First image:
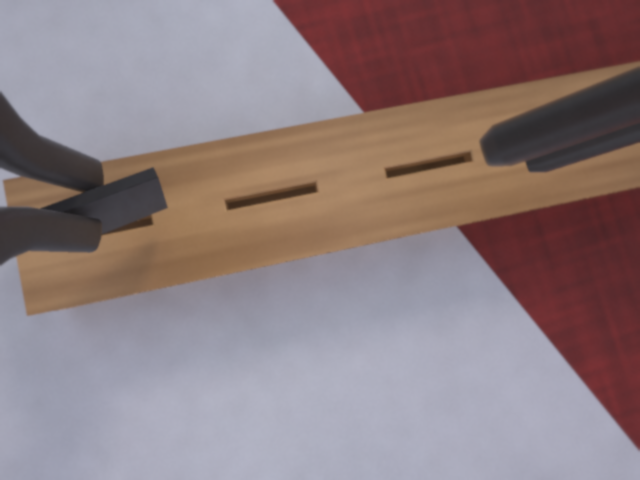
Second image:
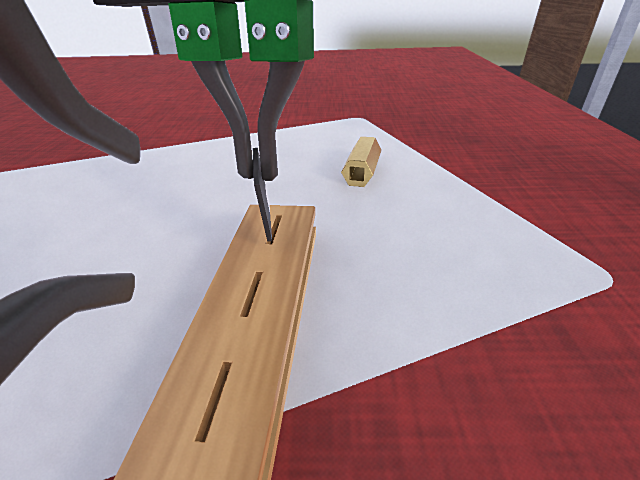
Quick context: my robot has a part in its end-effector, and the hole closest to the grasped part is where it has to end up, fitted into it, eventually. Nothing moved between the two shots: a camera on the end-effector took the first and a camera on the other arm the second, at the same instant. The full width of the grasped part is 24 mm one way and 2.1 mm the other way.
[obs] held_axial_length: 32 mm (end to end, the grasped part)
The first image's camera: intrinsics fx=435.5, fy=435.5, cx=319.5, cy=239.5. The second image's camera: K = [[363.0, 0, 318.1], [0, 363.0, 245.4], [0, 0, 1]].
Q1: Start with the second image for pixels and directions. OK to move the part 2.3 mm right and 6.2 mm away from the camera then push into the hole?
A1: Not yet. Swing the part's back end 3.6 degrees right and 11.8 degrees away from the camera, pivoting on its leading end. Roll it 13.2 degrees clockwise, as seen from its back end. Then make that move, and push it straight in.

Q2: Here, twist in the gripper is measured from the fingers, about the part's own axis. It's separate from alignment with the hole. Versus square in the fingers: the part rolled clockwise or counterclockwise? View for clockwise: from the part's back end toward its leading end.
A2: counterclockwise
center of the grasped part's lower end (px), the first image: (117, 223)
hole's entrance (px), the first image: (103, 229)
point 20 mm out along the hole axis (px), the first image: (63, 220)
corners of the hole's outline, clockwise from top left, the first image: (52, 233), (150, 214), (152, 225), (54, 244)
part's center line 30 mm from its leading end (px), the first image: (89, 199)
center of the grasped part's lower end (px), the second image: (268, 222)
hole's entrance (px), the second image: (274, 228)
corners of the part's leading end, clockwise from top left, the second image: (265, 205), (269, 204), (272, 241), (267, 242)
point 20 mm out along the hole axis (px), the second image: (269, 191)
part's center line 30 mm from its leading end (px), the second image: (256, 169)
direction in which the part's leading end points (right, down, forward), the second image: [0.05, 0.65, 0.75]
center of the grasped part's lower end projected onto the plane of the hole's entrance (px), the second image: (270, 236)
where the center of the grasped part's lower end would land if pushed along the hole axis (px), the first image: (129, 226)
